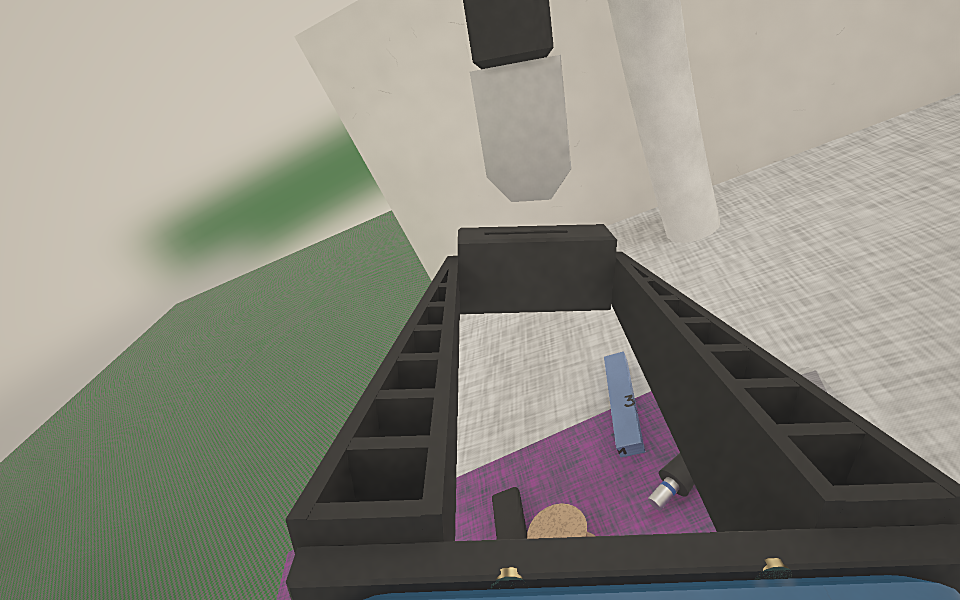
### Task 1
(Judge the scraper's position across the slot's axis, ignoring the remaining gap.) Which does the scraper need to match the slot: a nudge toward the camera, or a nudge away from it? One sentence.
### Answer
It needs a nudge away from the camera.

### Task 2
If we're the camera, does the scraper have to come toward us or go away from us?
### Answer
away from us

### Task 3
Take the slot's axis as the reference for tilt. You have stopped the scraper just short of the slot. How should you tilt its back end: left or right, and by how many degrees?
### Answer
Right, 8°

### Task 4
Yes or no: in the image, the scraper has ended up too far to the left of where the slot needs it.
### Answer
No

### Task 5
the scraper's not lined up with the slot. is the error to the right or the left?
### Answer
to the right

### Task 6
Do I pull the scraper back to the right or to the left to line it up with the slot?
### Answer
left
